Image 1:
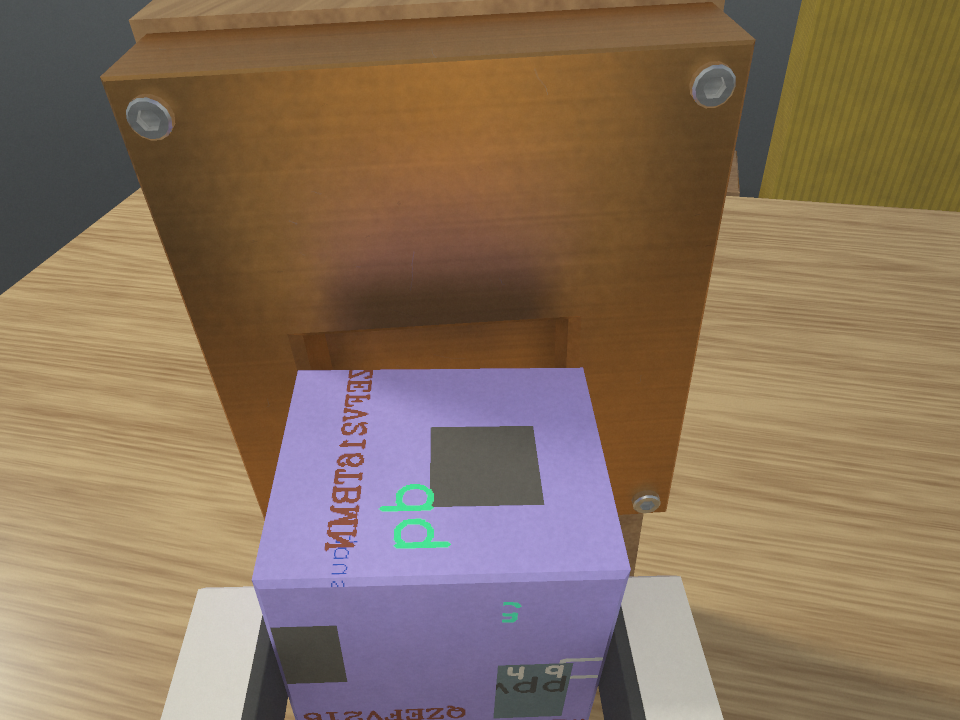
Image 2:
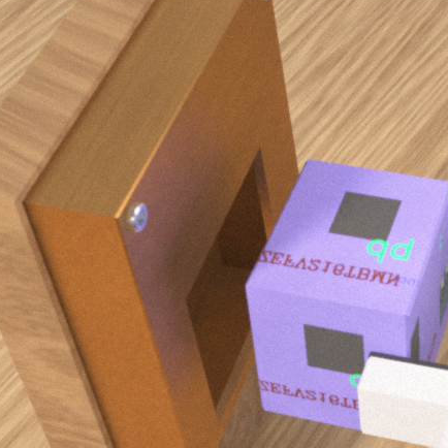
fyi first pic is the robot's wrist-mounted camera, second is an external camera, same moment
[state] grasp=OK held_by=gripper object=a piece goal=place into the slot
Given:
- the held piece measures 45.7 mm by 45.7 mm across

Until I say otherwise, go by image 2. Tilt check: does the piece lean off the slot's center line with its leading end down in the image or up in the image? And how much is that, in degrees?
1° up
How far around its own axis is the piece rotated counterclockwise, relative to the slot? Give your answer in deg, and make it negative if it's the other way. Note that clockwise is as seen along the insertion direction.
-4
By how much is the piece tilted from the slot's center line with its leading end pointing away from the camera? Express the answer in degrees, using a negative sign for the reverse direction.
-1
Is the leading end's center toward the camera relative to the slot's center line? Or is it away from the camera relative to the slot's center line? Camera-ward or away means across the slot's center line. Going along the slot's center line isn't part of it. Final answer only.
Toward
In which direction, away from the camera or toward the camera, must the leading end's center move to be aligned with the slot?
Away
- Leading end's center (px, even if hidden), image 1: (442, 461)
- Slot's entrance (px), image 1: (445, 429)
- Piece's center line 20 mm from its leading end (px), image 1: (443, 554)
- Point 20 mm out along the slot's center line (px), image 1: (446, 508)
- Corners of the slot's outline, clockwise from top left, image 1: (300, 342), (569, 325), (562, 499), (344, 513)
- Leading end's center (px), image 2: (284, 282)
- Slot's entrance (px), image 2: (239, 285)
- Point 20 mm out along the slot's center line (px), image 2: (312, 298)
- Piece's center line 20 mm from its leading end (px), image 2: (358, 296)
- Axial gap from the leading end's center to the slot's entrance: 12.9 mm
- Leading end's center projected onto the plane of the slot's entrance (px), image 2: (236, 274)
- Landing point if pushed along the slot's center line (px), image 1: (442, 411)
